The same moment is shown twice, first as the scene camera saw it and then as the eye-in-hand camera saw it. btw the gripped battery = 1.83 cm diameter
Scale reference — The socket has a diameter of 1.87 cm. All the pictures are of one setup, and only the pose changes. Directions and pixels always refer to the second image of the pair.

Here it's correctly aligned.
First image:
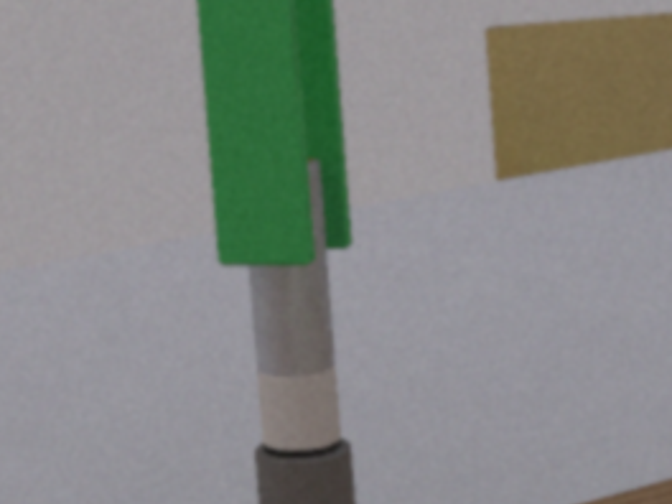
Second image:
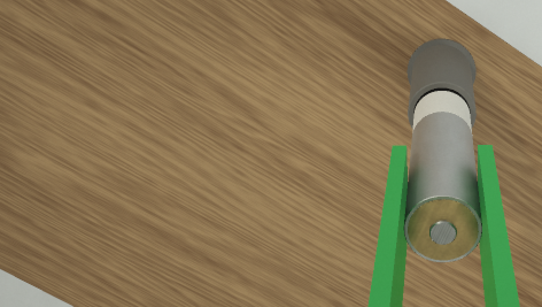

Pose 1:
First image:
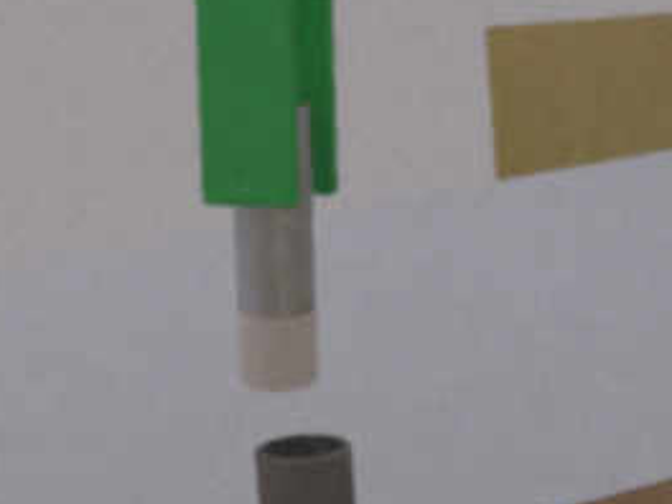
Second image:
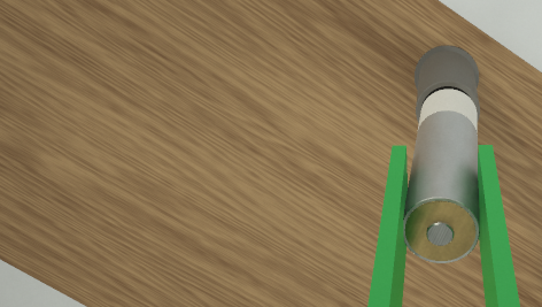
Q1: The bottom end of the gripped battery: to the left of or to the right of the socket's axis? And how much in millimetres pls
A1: 0 mm

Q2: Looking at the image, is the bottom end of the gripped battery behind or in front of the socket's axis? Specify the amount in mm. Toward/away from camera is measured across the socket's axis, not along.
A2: In front, 5 mm

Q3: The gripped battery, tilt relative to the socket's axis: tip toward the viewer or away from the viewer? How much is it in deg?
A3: Toward, 4°

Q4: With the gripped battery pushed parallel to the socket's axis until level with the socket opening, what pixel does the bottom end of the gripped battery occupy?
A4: (448, 98)

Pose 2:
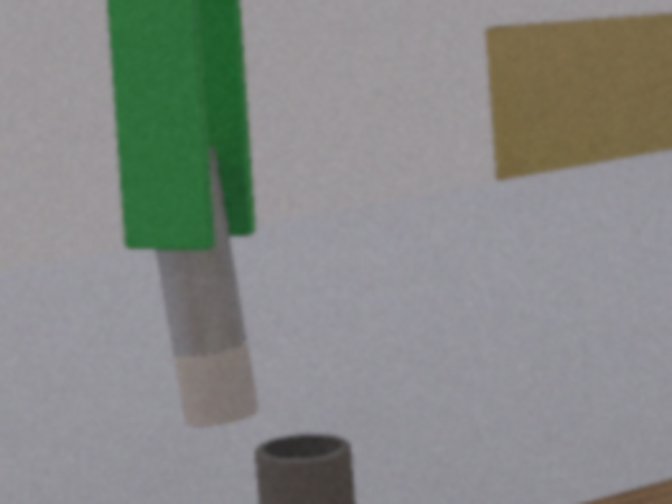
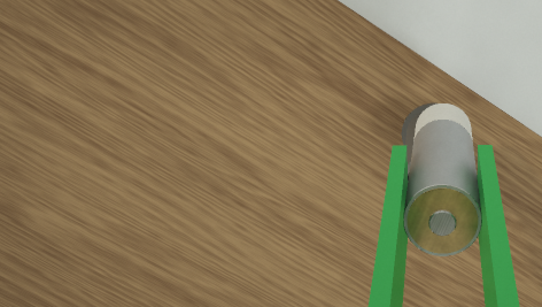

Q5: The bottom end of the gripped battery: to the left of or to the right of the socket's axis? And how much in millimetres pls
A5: Right, 3 mm

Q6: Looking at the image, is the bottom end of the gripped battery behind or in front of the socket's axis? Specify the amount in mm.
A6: In front, 23 mm

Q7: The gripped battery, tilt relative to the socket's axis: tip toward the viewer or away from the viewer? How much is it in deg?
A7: Away, 5°

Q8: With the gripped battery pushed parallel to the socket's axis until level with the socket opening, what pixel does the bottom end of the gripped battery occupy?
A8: (443, 123)

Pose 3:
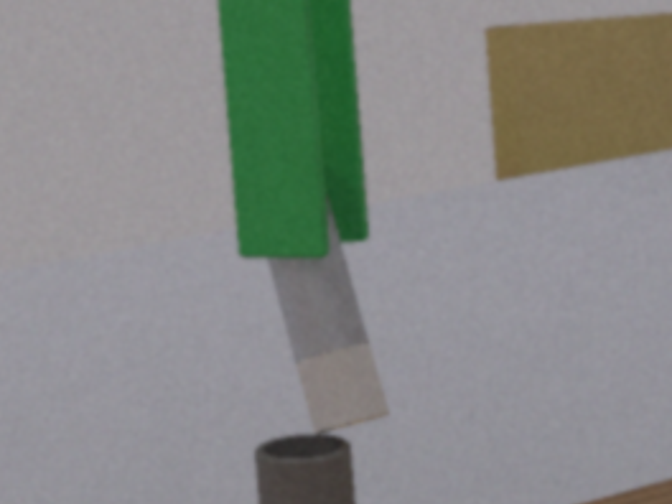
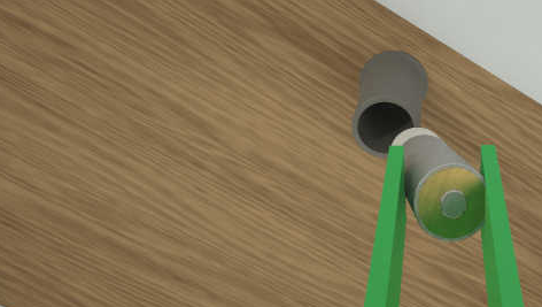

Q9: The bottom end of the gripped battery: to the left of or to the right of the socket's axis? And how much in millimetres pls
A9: Right, 11 mm

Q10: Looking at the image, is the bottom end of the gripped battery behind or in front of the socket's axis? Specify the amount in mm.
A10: Behind, 7 mm

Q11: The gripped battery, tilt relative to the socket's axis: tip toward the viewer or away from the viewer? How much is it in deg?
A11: Away, 19°

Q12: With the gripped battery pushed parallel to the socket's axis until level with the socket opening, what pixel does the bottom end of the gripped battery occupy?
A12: (417, 150)

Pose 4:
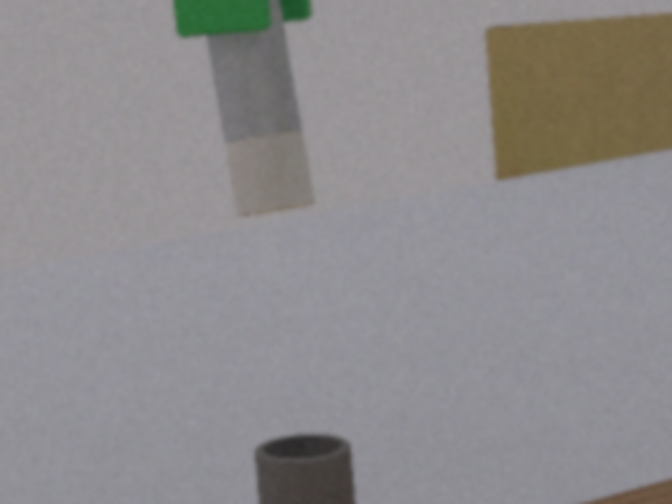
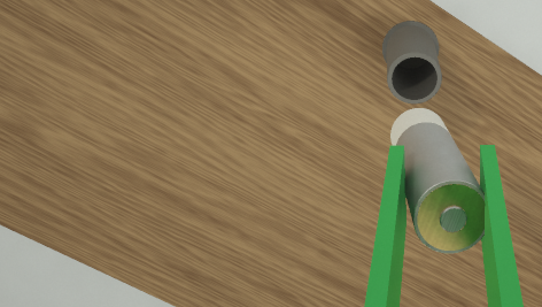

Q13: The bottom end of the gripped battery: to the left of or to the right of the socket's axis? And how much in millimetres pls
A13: Left, 1 mm

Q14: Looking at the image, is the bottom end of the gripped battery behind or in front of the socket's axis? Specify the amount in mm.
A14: In front, 1 mm

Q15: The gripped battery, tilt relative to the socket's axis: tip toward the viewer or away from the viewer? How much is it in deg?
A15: Away, 8°

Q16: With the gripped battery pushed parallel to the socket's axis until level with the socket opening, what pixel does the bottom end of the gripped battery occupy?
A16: (411, 76)
